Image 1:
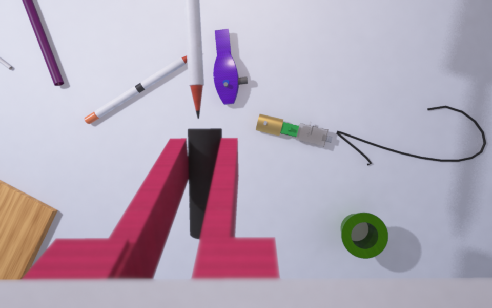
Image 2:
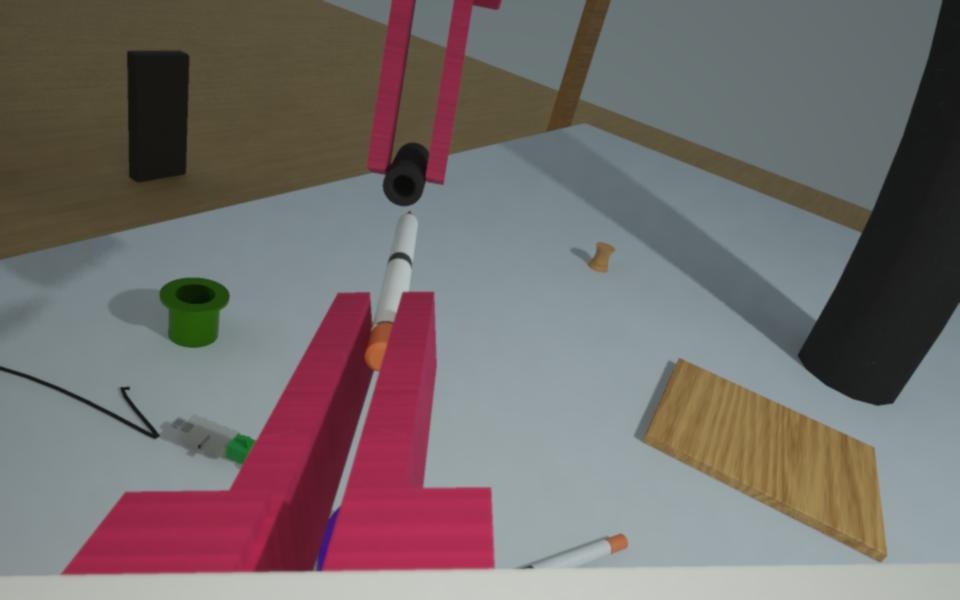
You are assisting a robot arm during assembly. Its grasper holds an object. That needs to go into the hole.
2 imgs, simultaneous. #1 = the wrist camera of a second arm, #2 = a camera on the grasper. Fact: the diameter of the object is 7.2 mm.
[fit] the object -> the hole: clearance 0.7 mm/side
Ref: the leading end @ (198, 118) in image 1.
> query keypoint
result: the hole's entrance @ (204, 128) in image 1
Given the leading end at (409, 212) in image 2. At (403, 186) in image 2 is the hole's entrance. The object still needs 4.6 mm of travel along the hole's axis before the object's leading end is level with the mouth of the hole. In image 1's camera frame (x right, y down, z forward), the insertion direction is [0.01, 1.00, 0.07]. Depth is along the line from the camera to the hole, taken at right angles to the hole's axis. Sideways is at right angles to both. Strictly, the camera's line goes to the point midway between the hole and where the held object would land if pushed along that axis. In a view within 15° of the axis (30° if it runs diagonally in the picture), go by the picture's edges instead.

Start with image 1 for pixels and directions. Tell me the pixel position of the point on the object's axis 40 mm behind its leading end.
(193, 32)
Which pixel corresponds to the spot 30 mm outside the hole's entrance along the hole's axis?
(203, 61)
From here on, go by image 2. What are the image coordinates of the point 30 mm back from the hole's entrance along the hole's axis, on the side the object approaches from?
(394, 208)
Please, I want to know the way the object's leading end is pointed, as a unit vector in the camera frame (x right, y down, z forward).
[-0.05, -0.39, 0.92]
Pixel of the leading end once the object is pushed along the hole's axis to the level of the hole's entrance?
(410, 208)
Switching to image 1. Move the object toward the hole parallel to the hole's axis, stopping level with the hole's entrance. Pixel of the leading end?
(198, 128)
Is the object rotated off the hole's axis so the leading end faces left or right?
right
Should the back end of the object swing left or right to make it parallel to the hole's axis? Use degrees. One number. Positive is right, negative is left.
2.1
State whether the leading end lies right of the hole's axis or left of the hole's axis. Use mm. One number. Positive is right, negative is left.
-3
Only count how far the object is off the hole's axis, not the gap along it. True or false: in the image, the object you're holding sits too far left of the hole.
True
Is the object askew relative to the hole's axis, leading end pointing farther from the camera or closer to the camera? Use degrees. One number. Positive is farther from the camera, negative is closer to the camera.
1.2
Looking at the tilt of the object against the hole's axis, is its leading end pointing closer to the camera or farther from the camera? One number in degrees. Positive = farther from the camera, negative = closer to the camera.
1.2
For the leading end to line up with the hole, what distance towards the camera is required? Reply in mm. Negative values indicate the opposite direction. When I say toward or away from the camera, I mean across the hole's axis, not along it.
8
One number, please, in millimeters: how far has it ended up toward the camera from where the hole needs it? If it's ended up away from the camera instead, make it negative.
-8 mm
